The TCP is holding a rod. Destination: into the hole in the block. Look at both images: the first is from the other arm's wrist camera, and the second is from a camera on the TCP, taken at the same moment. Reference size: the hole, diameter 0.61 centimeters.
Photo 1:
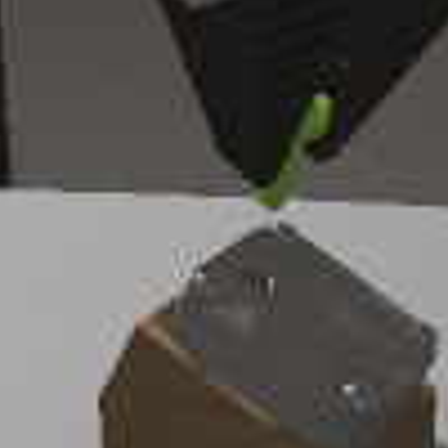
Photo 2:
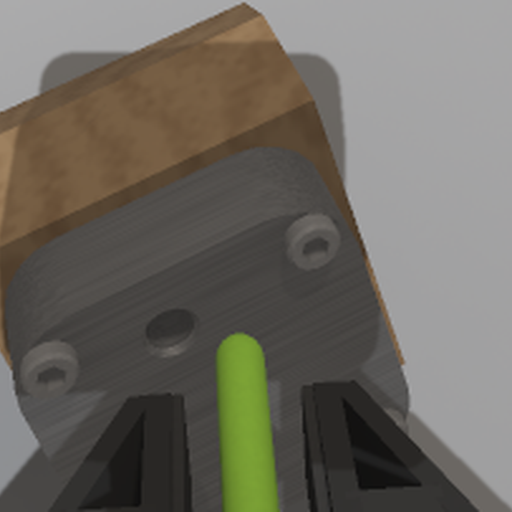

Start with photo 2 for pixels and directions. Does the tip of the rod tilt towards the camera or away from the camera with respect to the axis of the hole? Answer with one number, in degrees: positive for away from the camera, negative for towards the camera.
4
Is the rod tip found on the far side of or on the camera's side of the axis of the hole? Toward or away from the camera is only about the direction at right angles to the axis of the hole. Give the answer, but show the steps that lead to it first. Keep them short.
Photo 2: tip at (238, 341), hole at (171, 332)
Photo 1: tip at (270, 208), hole at (258, 277)
Let g be the gap along the axis, d the offset away from photo 2's camera, and s the offset to the right in photo 2
s ≈ 7.0 mm
In photo 2 it looks 3.3 mm out along the axis: 0.75 g + 0.66 d - 0.02 s = 3.3
In photo 1 it looks -4.9 mm across the axis (right is positive): 0.95 d + 0.31 s = -4.9
Solving: g = 11.1 mm, d = -7.4 mm
So: Camera's side
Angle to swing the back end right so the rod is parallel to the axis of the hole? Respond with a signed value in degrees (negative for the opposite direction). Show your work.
Tip at (238, 341)
10 mm back along its center line: (244, 423)
If it were straight, that would be at (267, 420)
The difference has a component of 23.0 px left
At about 9.89 px/mm, that's 23.0 / 9.89 = 2.3 mm
Its back end leans asin(2.3 / 10) = 13° that way, so its tip points right
So: 13
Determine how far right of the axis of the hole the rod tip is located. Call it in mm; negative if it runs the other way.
7.0
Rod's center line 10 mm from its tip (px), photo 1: (281, 172)
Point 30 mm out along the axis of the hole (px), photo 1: (320, 164)
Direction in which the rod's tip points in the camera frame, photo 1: [-0.17, 0.65, 0.74]
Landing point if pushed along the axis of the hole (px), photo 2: (211, 267)
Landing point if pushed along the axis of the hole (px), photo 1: (248, 247)
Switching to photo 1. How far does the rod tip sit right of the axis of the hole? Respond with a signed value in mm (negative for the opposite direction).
-4.8
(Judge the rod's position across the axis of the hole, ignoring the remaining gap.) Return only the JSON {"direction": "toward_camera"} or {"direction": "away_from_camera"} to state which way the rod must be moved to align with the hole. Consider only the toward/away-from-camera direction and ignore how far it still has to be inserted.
{"direction": "toward_camera"}
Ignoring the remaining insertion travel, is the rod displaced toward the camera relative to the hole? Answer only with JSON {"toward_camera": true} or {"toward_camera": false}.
{"toward_camera": false}
